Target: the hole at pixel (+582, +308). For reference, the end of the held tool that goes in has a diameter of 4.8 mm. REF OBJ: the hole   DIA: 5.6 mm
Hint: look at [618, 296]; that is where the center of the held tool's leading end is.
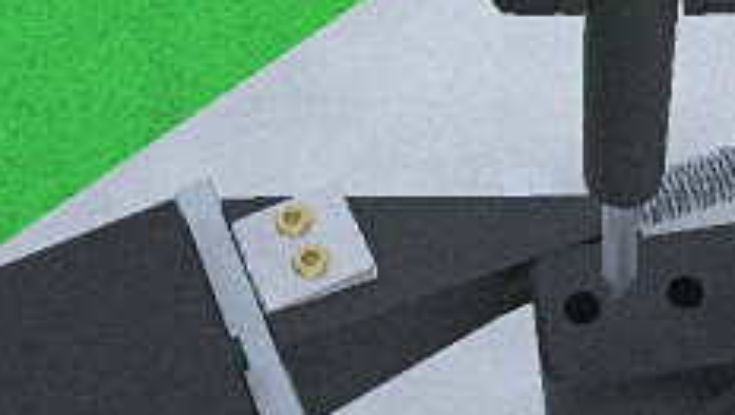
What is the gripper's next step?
Shift the held tool 5.3 mm to the left and 1.8 mm away from the viewer. Then guide it straight in.
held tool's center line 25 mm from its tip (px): [622, 200]
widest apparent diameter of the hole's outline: 37 px
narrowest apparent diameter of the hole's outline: 34 px
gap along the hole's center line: 6.2 mm
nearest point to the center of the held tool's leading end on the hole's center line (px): [581, 286]
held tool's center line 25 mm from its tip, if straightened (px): [616, 199]
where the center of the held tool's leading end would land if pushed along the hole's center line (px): [618, 317]
